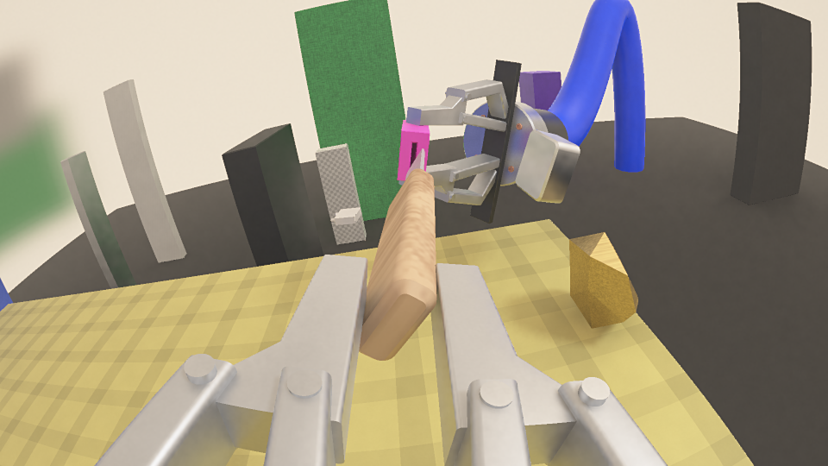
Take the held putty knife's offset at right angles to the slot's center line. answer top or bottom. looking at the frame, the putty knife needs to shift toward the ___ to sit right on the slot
bottom
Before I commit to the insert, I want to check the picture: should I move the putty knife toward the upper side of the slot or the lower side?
Move it toward the lower side in the picture.
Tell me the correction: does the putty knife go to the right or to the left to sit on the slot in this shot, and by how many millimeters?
To the left, 1.5 millimeters
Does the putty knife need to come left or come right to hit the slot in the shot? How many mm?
Left, 1.5 mm
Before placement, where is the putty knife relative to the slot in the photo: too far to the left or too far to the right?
It's too far to the right.
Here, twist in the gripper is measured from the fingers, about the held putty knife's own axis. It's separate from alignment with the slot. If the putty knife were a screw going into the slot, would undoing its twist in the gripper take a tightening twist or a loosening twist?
It would take a loosening twist of 26 degrees.
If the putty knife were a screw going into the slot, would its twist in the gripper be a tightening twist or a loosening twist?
It would be a tightening twist of 26 degrees.
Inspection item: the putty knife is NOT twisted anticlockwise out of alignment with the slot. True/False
True
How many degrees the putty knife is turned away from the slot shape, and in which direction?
26° clockwise
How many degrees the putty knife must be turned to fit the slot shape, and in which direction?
26° counterclockwise
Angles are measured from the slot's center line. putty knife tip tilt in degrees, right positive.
2
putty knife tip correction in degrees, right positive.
-2
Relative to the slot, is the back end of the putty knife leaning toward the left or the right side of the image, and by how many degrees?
Toward the left side, 2 degrees
